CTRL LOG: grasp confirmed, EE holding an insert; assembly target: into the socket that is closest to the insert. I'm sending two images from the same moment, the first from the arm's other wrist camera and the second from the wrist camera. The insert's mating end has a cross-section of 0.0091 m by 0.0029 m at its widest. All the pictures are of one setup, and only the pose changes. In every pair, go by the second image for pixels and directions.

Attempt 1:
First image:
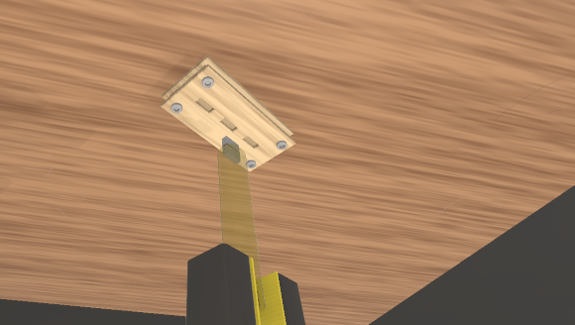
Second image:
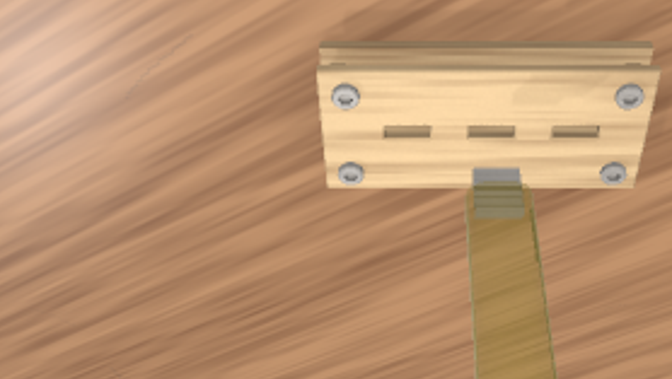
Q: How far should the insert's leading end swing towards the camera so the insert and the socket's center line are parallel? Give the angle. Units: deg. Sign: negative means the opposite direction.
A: 0
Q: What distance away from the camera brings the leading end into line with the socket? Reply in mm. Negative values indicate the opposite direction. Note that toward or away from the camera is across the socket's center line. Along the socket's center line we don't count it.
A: 0.0
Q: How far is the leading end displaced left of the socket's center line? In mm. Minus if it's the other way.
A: 0.0

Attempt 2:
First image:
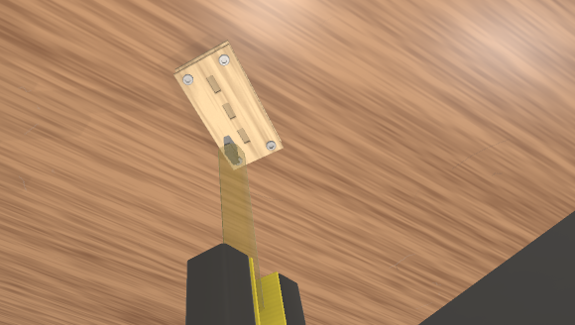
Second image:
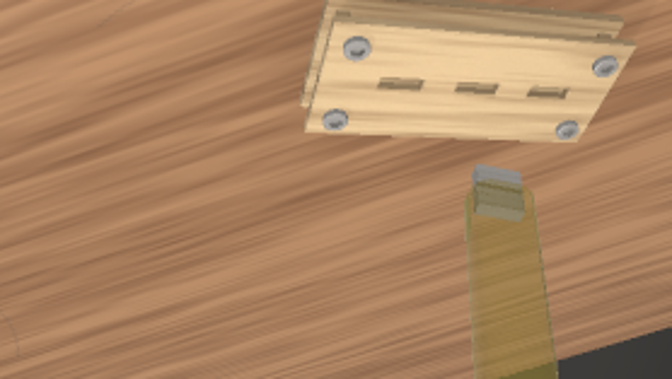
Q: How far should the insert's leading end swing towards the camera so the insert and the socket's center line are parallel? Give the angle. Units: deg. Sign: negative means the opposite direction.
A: +12
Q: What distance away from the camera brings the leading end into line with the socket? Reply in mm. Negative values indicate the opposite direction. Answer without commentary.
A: +4.0
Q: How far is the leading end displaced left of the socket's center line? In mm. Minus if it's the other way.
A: +1.7

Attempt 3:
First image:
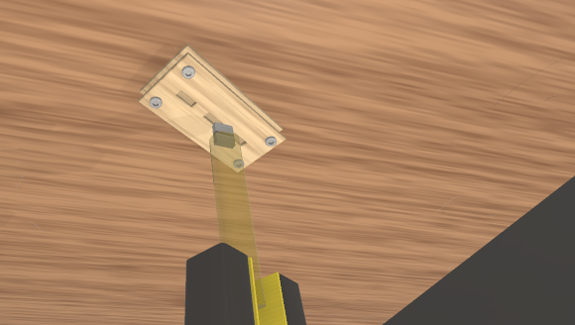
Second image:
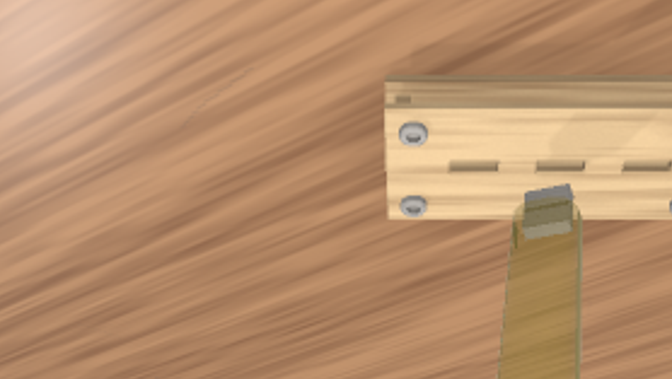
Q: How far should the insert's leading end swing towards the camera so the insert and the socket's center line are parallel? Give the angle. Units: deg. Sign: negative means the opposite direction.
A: +9
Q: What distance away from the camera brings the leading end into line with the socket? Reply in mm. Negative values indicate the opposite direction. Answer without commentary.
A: -2.3
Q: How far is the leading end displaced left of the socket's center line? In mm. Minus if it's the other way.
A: +3.1
